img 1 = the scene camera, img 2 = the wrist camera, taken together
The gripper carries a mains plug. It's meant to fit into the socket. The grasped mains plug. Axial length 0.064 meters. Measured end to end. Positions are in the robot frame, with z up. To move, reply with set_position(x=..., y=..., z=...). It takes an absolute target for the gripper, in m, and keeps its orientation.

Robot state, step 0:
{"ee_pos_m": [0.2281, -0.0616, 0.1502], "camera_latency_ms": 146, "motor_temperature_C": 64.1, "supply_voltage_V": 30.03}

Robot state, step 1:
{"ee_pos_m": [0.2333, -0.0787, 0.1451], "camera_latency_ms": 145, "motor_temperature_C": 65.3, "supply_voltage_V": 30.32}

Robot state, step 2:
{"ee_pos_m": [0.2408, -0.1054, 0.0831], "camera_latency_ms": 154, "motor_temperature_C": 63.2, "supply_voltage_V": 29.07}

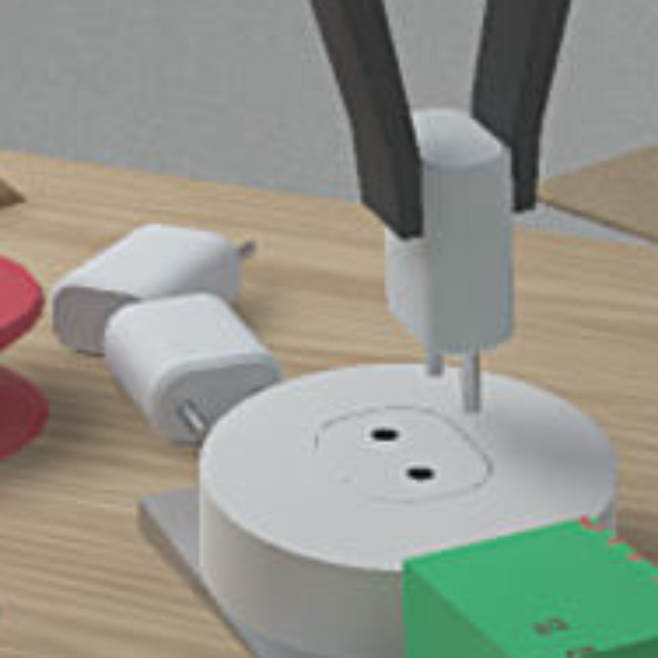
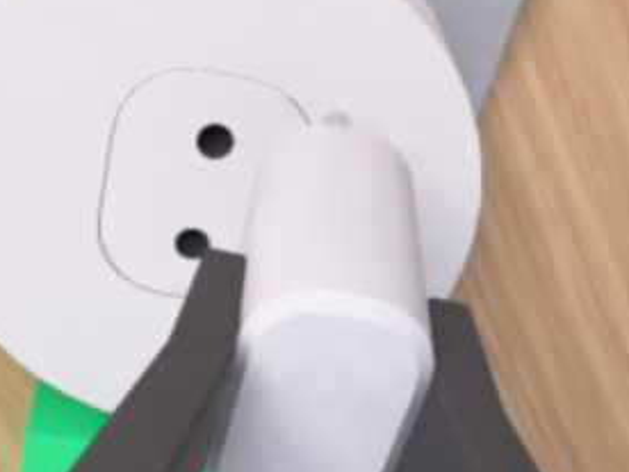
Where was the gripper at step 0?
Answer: [0.2281, -0.0616, 0.1502]
